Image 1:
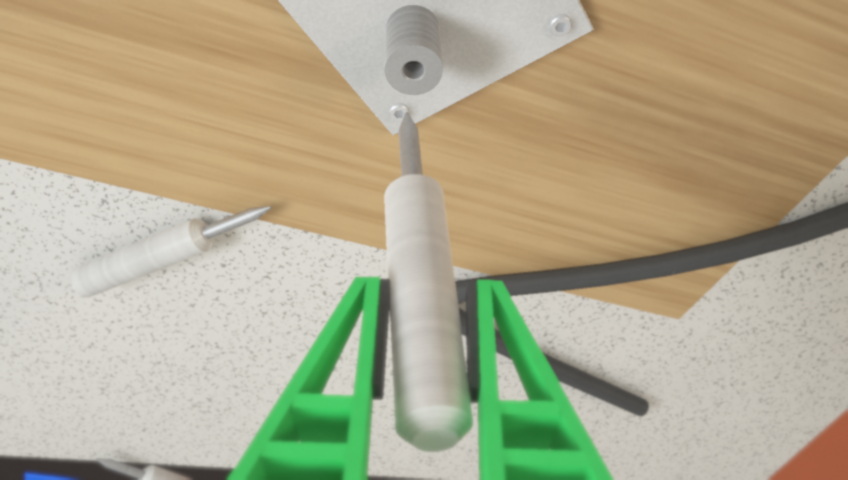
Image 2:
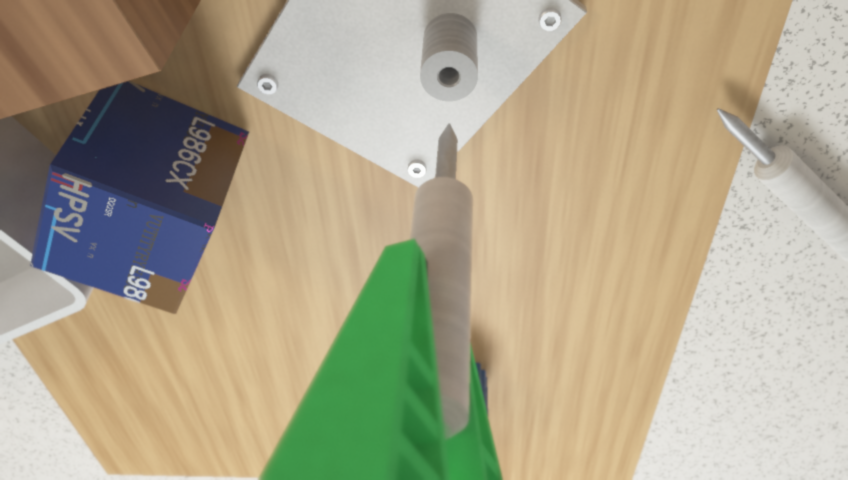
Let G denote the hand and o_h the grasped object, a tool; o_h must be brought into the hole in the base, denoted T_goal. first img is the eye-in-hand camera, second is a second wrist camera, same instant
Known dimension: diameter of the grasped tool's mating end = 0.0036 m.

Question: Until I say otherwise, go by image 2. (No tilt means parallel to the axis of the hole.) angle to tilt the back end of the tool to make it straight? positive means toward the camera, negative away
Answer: -2°
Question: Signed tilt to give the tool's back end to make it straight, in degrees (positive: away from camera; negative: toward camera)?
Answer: +2°
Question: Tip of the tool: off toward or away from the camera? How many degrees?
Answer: Away, 2°
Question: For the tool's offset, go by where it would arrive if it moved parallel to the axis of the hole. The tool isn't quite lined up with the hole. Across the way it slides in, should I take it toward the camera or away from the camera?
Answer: toward
